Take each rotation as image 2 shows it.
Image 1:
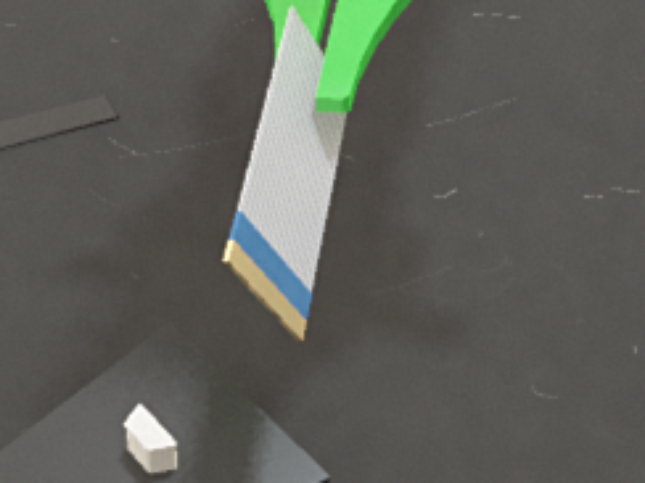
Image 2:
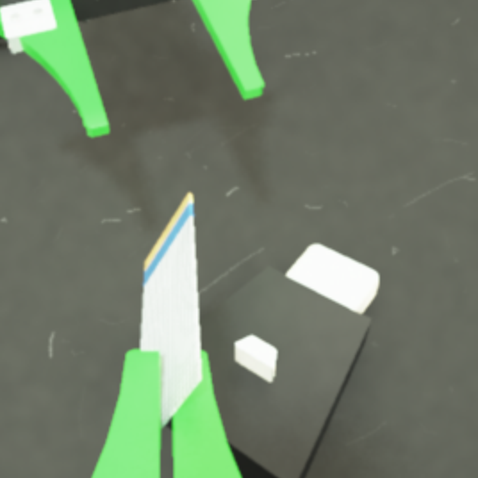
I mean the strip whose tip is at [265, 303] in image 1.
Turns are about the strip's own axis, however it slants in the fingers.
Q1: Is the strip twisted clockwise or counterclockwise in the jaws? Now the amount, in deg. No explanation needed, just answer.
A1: Clockwise, 28 degrees
